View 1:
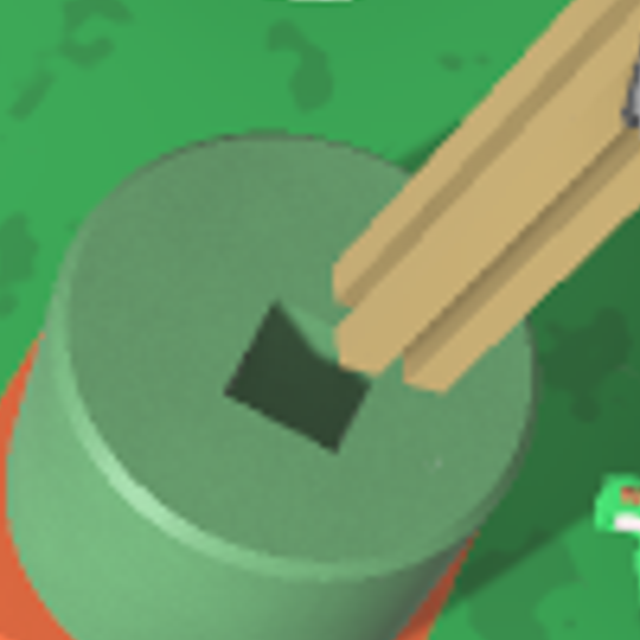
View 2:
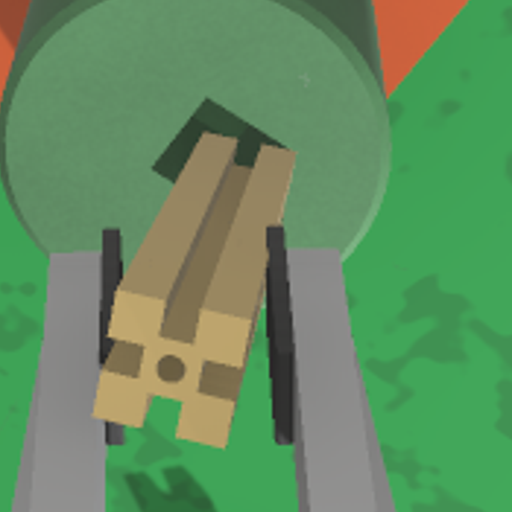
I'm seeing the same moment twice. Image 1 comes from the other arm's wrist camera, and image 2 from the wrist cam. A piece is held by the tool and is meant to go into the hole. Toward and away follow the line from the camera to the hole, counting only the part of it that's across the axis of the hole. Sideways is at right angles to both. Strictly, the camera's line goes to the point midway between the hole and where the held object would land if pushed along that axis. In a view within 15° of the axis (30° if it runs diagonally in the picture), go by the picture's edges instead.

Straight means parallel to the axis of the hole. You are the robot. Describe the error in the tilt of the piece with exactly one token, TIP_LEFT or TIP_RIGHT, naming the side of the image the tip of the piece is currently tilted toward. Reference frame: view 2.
TIP_RIGHT
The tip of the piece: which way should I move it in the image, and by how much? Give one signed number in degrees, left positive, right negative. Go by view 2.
4°
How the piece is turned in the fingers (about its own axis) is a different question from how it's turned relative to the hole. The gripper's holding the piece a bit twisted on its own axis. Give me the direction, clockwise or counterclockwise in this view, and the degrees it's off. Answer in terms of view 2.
Clockwise, 12°
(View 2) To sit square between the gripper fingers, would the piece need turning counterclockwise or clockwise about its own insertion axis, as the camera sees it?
Counterclockwise
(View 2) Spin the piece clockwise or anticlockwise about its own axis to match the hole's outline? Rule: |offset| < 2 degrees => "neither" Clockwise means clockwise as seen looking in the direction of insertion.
Clockwise
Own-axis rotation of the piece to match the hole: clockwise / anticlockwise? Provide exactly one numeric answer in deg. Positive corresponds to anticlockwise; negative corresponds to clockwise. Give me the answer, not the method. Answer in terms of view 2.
-25
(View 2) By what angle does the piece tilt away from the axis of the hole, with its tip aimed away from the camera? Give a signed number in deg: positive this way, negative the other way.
16
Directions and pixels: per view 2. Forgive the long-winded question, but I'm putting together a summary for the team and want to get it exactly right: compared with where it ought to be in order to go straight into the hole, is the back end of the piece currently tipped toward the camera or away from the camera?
Toward
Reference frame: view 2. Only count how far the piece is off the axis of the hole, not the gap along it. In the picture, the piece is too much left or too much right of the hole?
Too much right
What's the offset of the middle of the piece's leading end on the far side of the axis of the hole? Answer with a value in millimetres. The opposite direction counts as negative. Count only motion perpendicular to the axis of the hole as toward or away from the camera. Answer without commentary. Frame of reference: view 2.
-4
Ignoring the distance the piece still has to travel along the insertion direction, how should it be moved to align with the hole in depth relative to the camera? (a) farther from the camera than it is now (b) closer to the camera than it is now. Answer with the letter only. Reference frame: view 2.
a
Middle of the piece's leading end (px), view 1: (387, 329)
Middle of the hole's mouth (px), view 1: (305, 374)
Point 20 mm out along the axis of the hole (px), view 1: (362, 264)
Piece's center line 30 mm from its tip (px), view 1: (590, 121)
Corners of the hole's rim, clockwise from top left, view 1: (275, 297), (387, 356), (336, 454), (222, 393)
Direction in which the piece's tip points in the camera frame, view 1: [-0.46, 0.45, 0.77]
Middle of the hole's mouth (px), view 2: (219, 159)
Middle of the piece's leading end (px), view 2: (241, 186)
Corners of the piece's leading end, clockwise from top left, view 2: (203, 131), (296, 151), (278, 241), (186, 220)
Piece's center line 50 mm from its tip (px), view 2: (193, 310)
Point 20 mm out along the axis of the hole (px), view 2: (214, 245)
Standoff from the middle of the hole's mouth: 13 mm
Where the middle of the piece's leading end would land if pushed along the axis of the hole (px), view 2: (242, 131)
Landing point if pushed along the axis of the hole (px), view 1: (348, 399)
